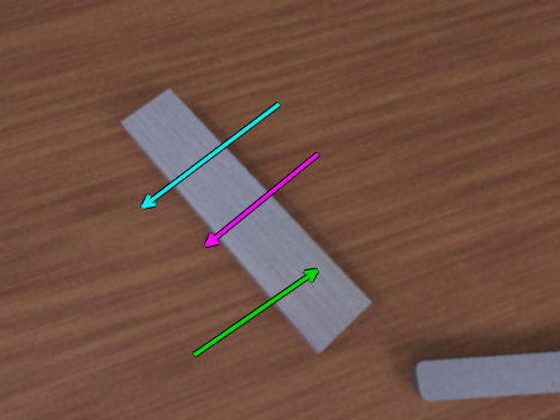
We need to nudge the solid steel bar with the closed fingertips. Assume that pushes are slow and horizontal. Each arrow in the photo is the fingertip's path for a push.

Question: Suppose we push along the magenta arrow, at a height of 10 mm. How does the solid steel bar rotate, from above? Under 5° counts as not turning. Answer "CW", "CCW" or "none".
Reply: CW
